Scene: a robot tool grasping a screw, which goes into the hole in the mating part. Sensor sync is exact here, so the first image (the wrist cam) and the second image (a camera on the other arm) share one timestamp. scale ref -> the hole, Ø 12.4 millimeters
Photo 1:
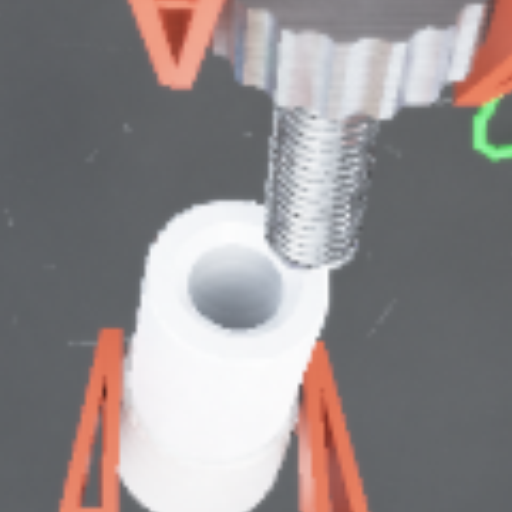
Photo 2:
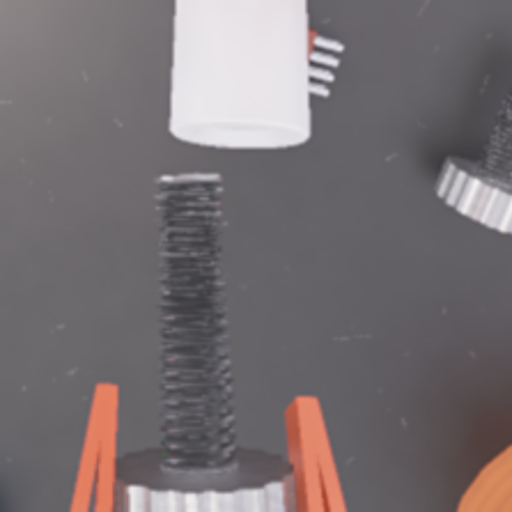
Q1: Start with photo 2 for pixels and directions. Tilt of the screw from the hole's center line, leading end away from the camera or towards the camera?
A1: Towards

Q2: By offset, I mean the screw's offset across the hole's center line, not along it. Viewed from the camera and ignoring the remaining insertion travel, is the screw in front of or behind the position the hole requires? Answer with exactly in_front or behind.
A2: behind

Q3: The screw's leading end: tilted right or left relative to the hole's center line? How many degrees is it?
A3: Left, 4°

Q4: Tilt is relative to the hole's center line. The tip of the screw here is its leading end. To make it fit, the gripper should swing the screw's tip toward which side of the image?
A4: Right

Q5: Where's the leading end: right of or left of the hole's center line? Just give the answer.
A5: Left

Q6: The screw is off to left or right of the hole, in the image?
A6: Left
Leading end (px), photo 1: (310, 234)
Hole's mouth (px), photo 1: (237, 278)
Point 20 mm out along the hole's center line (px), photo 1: (258, 195)
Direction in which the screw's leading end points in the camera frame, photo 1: [0.02, 0.62, 0.78]
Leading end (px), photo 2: (188, 176)
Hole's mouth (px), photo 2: (239, 135)
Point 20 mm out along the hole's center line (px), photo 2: (237, 260)
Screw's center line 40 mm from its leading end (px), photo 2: (198, 447)
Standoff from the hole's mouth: 7 mm
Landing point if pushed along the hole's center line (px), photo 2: (189, 134)
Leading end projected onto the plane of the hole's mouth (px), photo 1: (301, 262)
